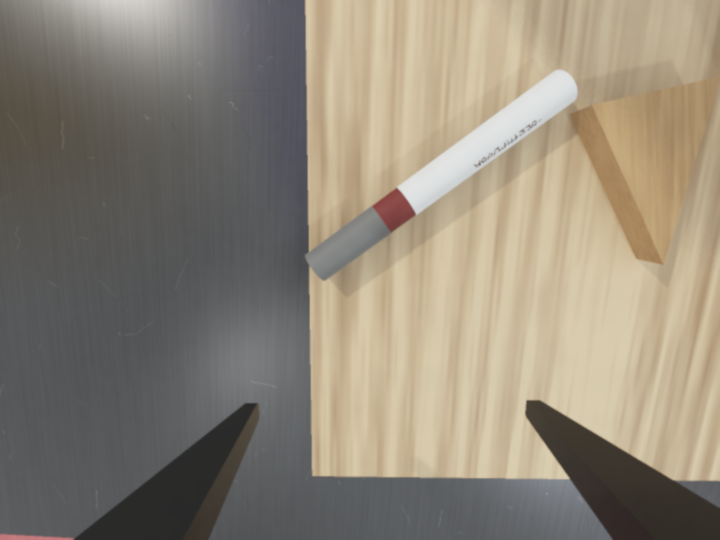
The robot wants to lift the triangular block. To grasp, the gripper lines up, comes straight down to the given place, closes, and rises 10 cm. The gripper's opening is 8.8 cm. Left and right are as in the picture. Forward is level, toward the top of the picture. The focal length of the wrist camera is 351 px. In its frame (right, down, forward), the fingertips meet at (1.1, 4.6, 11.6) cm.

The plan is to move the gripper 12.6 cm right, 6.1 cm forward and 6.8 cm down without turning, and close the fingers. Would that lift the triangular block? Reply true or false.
true
